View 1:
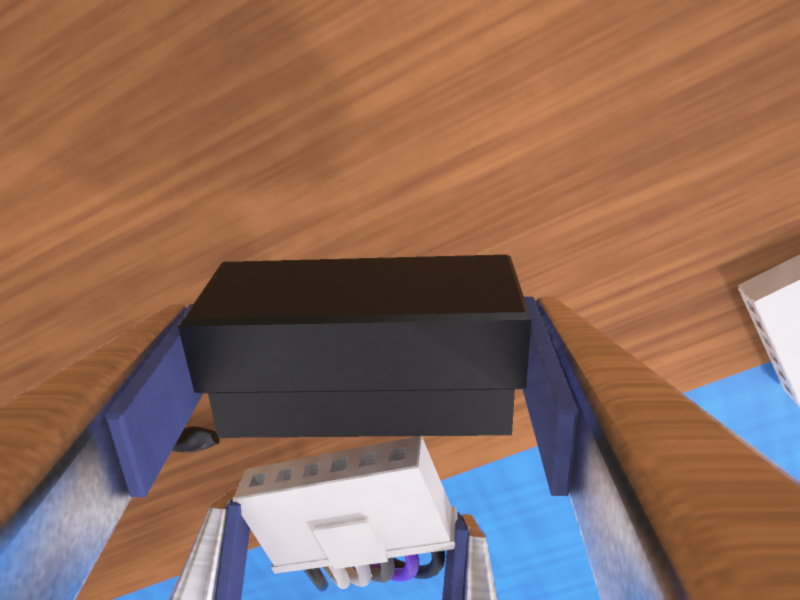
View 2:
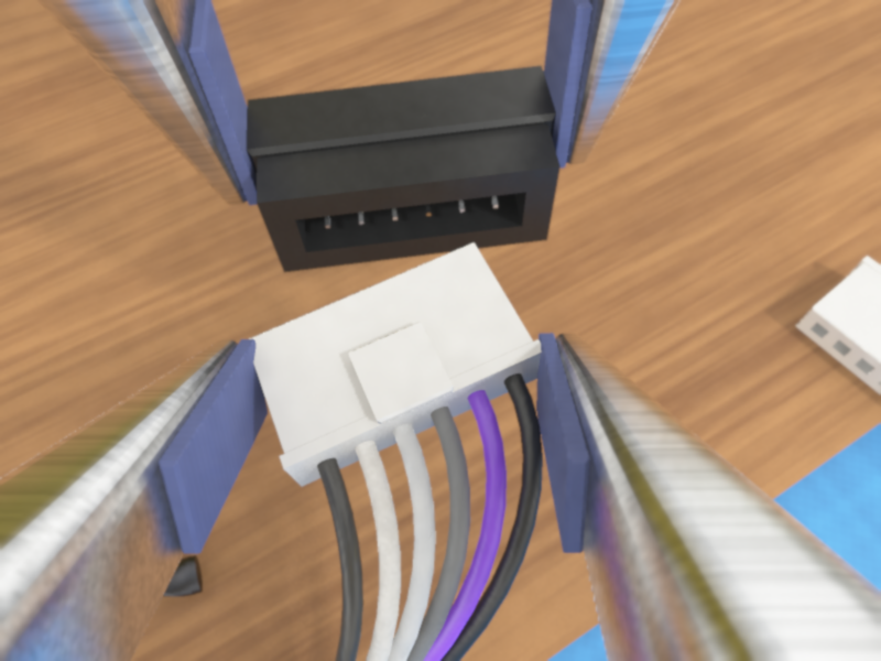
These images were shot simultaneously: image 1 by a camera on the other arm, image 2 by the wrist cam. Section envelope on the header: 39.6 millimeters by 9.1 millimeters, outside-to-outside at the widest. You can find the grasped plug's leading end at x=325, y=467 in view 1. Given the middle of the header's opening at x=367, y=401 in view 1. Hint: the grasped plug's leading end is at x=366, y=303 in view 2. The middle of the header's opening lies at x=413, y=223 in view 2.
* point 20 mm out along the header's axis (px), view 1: x=373, y=481
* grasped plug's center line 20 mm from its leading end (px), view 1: x=361, y=535
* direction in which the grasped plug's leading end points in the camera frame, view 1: [-0.33, -0.84, -0.44]
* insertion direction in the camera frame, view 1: [-0.05, -0.88, -0.47]
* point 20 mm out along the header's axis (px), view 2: x=426, y=319
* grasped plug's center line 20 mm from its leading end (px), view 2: x=414, y=405
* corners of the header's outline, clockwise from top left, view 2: x=295, y=219, x=526, y=191, x=522, y=226, x=306, y=252
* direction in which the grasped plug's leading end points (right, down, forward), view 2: [-0.40, -0.78, 0.48]
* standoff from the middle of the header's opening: 0.0158 m
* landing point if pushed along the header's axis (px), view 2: x=360, y=228
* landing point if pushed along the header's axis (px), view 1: x=316, y=402
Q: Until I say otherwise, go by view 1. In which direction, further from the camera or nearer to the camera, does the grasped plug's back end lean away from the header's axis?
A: nearer
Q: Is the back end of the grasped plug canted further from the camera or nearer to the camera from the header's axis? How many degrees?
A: nearer, 3.1 degrees
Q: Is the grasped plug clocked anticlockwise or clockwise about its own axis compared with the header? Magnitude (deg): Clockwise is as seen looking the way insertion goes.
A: anticlockwise, 4.3 degrees
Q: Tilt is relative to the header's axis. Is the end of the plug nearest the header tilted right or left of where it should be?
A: left
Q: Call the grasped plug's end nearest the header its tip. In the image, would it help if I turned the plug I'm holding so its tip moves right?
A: Yes
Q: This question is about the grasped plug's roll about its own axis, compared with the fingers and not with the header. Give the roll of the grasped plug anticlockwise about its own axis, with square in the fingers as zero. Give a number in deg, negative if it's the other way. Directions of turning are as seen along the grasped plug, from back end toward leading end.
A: 3.1
